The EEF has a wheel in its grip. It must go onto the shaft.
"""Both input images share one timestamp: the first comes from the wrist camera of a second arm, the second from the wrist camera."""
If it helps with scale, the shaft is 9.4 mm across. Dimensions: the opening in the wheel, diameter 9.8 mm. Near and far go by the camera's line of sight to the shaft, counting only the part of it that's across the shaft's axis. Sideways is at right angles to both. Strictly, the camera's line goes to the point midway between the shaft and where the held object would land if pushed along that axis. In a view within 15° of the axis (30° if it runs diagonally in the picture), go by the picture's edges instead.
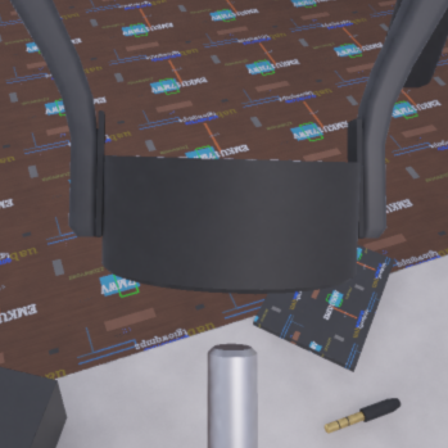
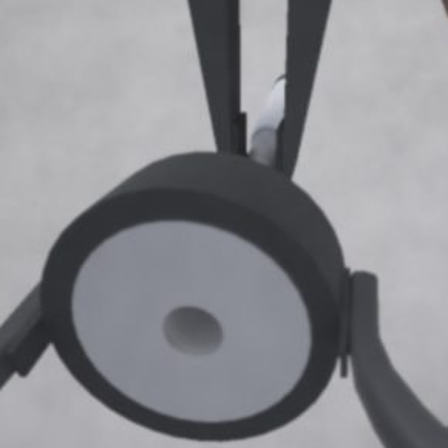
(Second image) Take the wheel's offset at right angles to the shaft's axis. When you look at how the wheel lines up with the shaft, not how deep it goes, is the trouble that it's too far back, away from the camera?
No
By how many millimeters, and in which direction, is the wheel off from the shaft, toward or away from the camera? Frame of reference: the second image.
1 mm toward the camera
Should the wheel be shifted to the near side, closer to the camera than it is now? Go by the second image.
No
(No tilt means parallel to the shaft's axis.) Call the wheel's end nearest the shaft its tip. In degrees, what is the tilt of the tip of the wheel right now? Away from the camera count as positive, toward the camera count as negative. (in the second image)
+5.9°
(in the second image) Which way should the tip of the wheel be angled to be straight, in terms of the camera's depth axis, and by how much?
Toward the camera, 5.9°
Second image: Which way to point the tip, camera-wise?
Toward the camera.
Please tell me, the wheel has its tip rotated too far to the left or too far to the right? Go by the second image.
Too far to the right.
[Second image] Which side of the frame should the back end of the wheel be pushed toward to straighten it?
Right
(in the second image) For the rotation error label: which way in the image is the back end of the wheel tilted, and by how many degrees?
Left, 3.7°
